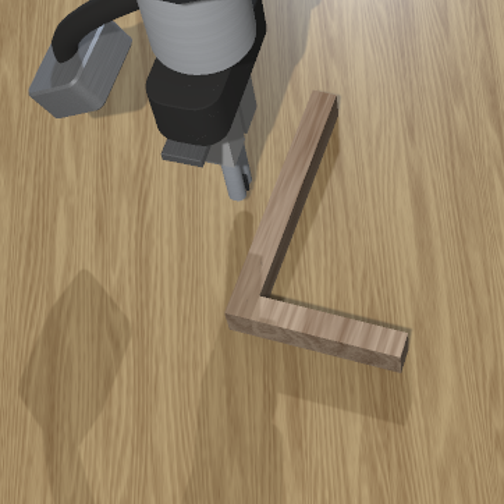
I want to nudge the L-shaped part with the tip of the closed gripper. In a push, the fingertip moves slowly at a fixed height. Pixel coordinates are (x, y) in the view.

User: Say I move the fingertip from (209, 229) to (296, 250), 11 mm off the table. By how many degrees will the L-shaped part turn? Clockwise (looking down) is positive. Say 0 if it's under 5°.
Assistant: 0
